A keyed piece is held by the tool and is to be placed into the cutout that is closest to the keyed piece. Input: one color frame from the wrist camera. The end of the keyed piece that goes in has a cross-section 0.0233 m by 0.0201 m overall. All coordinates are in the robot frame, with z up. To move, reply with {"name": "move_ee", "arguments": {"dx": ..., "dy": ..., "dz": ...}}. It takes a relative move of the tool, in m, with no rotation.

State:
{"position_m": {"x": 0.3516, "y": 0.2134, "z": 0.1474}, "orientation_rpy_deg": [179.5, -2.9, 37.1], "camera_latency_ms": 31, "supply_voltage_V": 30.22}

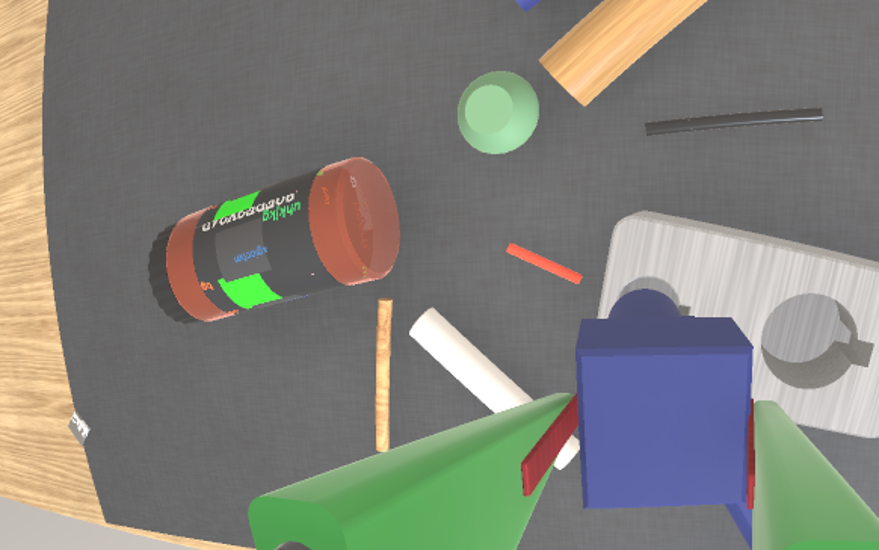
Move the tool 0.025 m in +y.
{"name": "move_ee", "arguments": {"dx": 0.0000, "dy": 0.0250, "dz": 0.0000}}
